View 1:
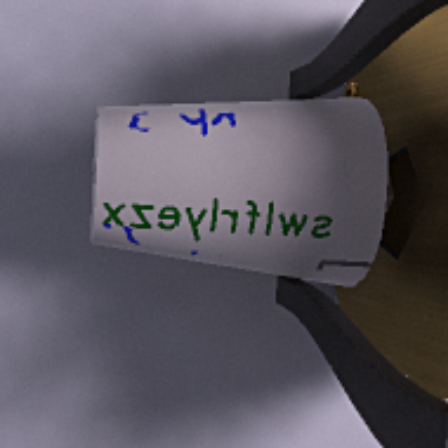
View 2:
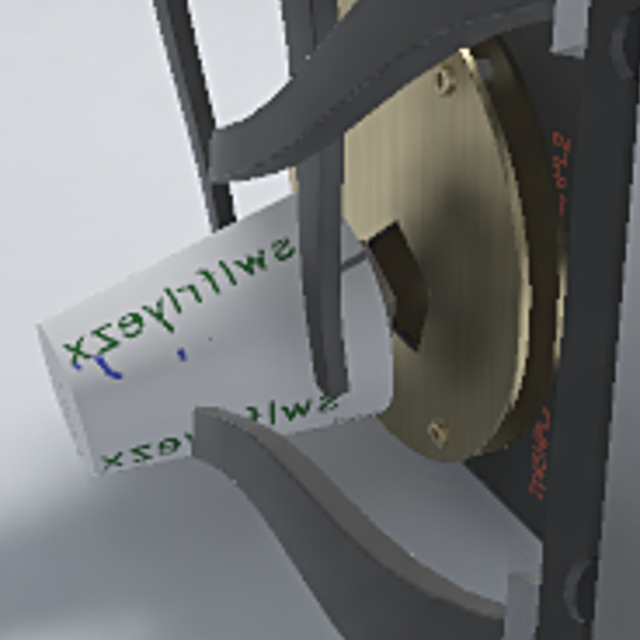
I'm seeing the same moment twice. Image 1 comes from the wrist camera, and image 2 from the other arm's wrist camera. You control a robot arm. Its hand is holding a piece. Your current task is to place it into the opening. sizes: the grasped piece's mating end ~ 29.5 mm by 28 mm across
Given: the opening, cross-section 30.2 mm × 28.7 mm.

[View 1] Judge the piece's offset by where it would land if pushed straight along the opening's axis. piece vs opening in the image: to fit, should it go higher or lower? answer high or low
low

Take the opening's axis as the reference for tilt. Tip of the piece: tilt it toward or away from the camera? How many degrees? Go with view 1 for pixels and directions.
Away, 6°

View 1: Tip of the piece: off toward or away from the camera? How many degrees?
Toward, 6°
